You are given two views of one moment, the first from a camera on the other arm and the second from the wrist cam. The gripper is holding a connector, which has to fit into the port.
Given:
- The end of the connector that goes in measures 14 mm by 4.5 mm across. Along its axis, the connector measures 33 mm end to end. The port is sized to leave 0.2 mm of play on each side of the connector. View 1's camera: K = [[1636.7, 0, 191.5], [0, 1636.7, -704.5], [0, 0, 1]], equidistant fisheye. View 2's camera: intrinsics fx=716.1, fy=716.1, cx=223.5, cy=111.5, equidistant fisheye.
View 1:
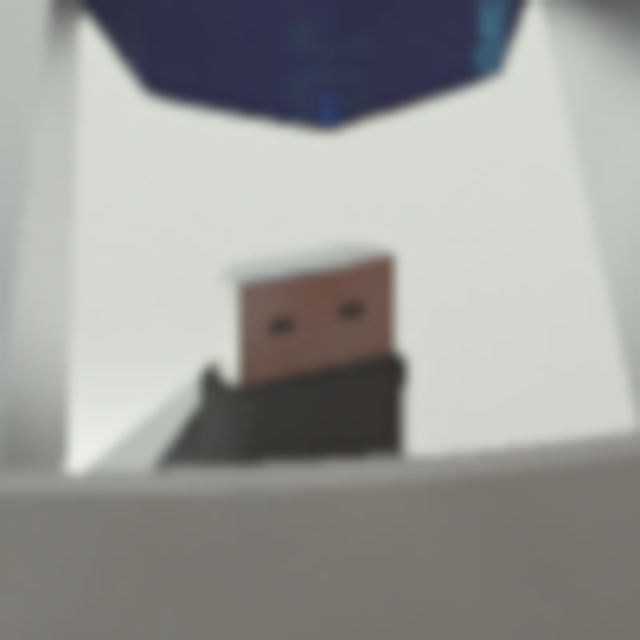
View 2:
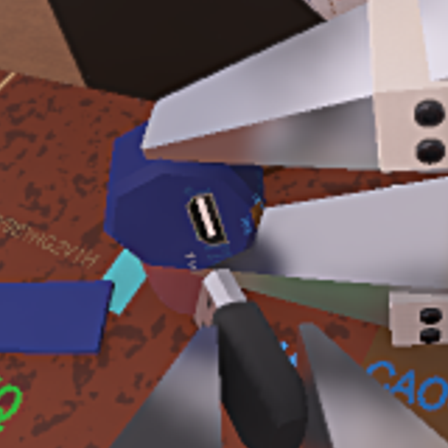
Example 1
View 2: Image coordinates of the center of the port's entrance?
(206, 220)

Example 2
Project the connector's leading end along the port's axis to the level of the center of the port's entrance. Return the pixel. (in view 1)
(304, 59)

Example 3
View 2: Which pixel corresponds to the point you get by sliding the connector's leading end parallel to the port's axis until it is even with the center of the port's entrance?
(208, 218)

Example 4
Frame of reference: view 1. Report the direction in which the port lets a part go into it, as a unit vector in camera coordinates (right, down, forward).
[-0.03, -0.99, -0.12]

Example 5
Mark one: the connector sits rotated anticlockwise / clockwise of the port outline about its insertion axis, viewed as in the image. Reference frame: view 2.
clockwise

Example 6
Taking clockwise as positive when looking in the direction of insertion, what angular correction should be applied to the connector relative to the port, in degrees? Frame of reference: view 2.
-25°

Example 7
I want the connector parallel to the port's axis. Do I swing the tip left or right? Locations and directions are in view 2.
Right

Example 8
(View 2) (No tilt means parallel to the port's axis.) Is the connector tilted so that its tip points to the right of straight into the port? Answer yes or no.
no

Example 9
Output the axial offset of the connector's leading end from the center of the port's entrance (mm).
19.6

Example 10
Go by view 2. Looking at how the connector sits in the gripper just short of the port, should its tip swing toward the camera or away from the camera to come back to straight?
Its tip should swing 6° toward the camera.

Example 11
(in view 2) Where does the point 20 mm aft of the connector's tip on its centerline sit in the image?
(253, 379)

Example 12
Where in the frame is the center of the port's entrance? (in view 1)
(311, 54)

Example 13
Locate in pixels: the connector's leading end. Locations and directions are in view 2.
(209, 297)

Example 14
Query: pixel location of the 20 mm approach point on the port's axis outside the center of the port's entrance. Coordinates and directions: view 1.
(311, 259)

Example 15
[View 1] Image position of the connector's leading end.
(303, 260)

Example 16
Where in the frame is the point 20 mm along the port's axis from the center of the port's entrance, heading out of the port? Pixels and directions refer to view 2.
(207, 301)

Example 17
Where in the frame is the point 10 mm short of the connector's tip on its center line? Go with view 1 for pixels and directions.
(303, 373)
